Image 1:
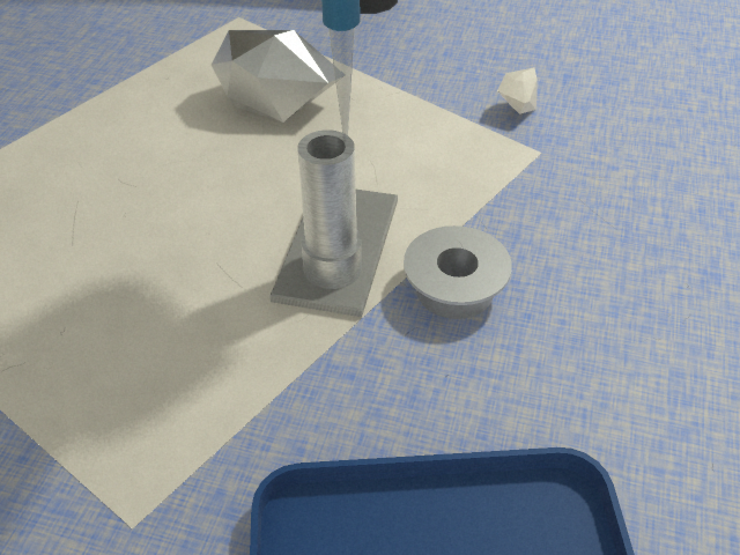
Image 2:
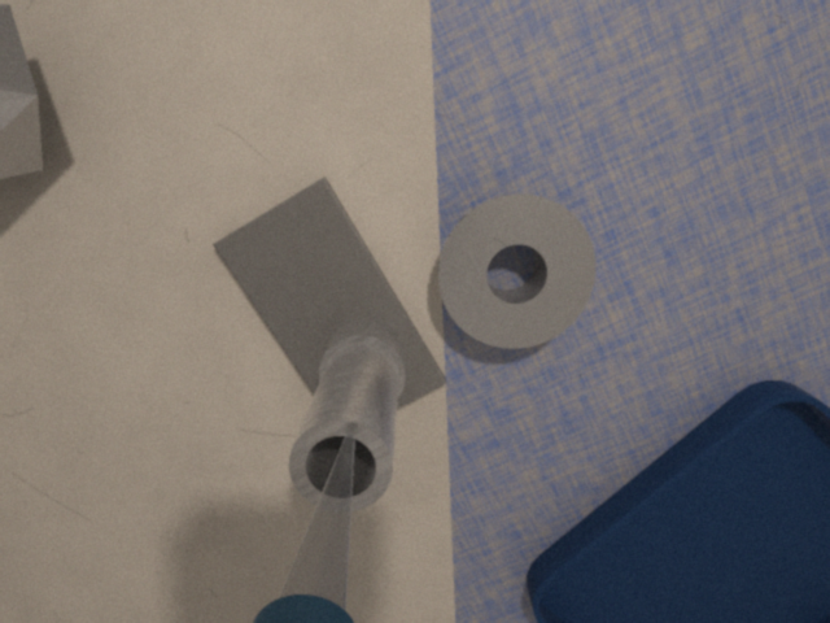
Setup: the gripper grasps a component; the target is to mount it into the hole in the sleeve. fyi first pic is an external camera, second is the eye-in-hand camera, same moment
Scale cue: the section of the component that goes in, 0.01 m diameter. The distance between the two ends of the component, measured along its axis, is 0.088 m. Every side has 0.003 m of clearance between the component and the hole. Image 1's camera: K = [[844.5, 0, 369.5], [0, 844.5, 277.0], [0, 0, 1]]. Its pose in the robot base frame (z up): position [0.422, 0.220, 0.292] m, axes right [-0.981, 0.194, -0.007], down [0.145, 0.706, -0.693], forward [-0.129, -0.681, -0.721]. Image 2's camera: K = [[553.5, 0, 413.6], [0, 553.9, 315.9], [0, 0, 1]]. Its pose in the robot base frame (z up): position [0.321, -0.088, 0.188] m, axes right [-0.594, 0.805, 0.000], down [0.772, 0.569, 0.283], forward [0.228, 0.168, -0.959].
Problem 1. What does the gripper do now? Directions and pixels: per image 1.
Shift the component 8.2 mm left and 4.4 mm to the near side. Then guide it straight in.

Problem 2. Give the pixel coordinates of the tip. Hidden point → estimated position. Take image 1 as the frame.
(345, 137)

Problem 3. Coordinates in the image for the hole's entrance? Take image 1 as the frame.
(326, 147)

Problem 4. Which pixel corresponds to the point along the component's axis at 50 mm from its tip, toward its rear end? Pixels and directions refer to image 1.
(341, 29)

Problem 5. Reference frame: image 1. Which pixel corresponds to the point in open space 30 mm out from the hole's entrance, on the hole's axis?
(322, 85)

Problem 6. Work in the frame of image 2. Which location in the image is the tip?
(350, 434)

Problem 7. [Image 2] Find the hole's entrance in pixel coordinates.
(340, 467)

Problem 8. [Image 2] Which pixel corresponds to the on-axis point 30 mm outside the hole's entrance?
(319, 560)

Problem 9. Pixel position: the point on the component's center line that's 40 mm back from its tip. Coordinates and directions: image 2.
(321, 564)

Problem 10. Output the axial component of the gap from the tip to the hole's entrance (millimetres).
1.3 mm

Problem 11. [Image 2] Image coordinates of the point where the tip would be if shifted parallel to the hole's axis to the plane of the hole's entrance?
(351, 432)

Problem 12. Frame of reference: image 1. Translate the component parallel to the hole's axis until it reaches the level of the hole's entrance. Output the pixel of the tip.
(345, 139)
